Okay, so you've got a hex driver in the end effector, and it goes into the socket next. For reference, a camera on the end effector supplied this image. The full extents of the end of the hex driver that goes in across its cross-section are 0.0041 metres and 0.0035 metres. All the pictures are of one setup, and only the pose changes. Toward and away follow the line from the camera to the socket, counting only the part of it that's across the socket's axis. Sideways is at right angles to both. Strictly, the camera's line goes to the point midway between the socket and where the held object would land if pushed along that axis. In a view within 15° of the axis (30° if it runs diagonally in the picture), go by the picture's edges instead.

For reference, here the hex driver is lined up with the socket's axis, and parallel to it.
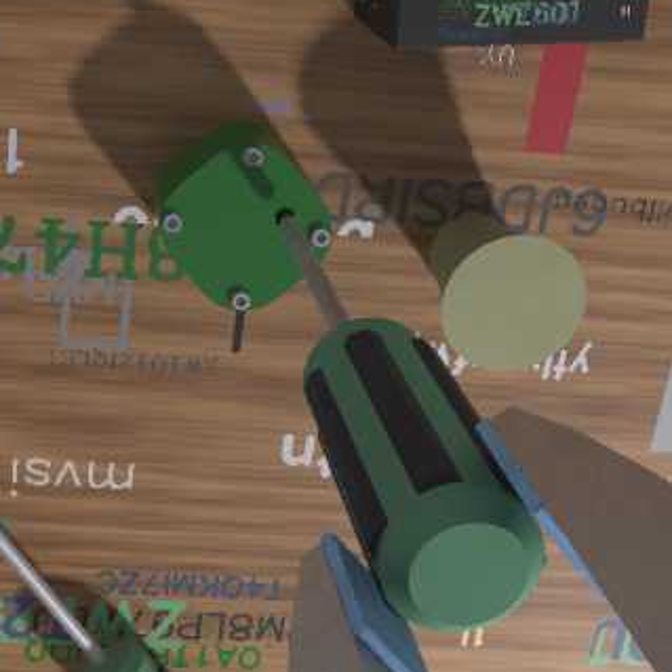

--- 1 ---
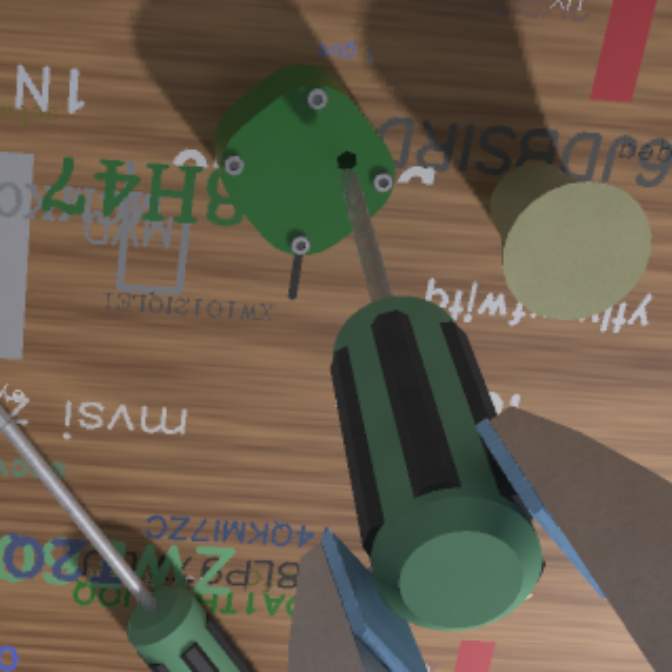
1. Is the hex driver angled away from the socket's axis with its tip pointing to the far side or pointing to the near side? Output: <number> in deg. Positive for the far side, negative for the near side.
-1
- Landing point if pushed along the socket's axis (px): (341, 165)
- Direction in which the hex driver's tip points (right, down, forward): [0.05, -0.48, 0.88]

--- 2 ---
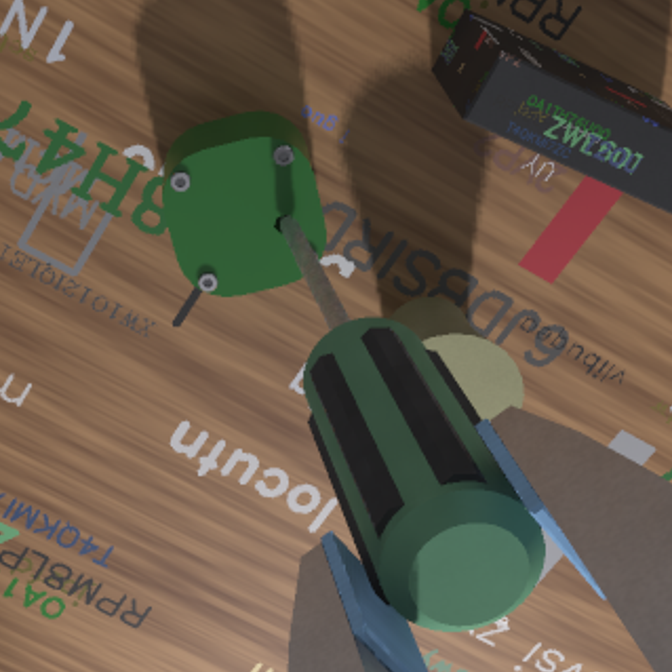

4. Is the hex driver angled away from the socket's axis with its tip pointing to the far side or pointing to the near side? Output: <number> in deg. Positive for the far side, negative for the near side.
2
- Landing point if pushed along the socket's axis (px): (287, 220)
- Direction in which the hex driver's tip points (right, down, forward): [-0.04, -0.41, 0.91]
